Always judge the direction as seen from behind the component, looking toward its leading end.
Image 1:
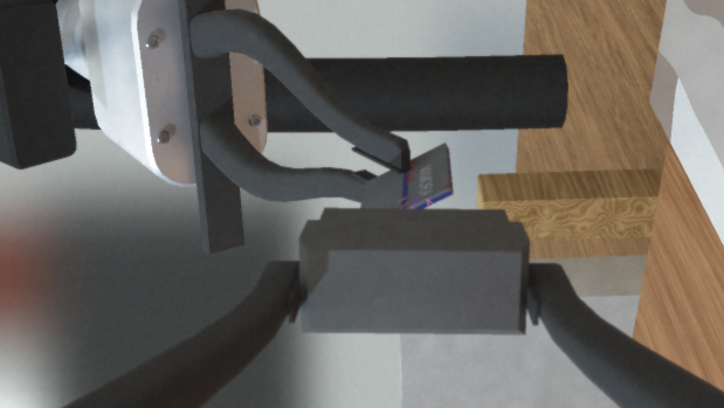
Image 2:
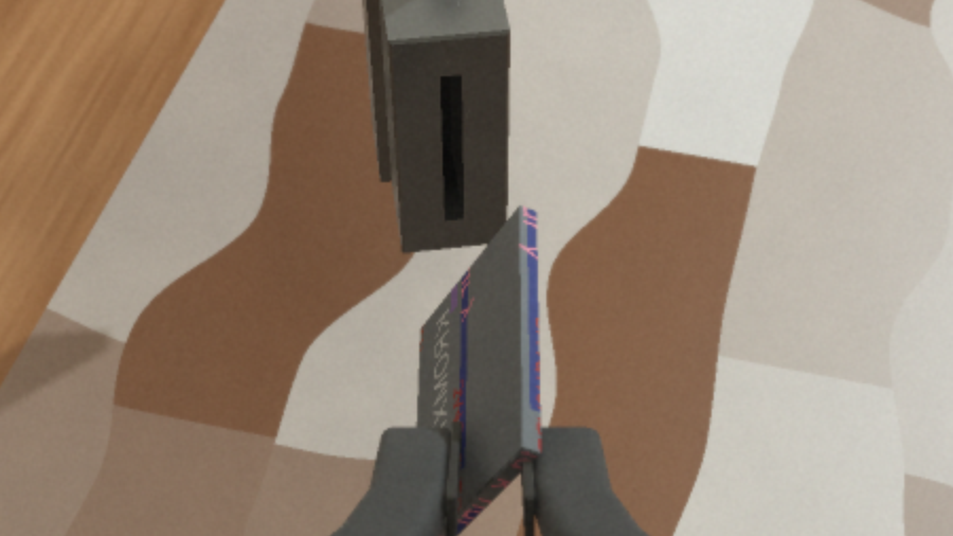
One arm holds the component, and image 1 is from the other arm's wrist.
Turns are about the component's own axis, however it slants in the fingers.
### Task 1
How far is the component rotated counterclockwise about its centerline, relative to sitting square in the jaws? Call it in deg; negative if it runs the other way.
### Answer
-28
